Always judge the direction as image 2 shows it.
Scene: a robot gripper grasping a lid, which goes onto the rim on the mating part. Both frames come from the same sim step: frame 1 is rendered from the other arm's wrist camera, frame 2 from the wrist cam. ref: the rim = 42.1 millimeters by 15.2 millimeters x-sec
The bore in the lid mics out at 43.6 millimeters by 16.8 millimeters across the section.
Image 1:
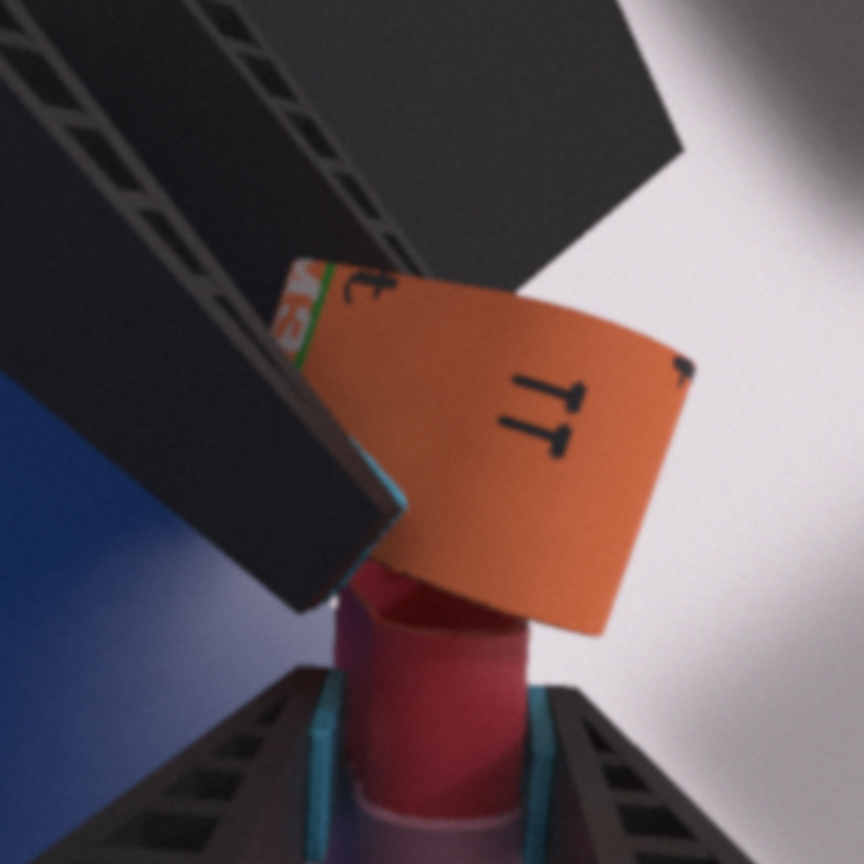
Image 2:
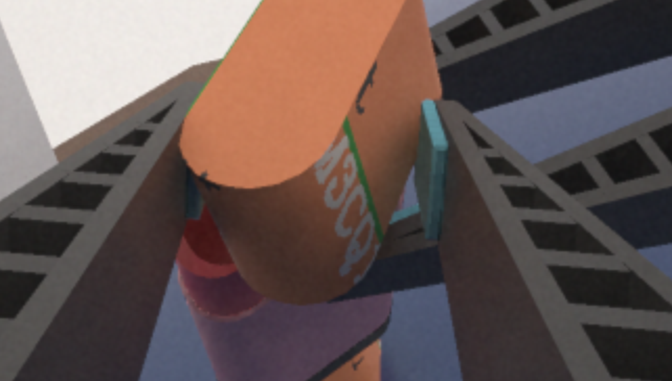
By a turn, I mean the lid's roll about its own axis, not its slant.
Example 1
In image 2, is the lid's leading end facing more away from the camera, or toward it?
Away
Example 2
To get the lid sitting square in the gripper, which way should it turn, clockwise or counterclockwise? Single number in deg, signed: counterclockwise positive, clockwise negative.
+22
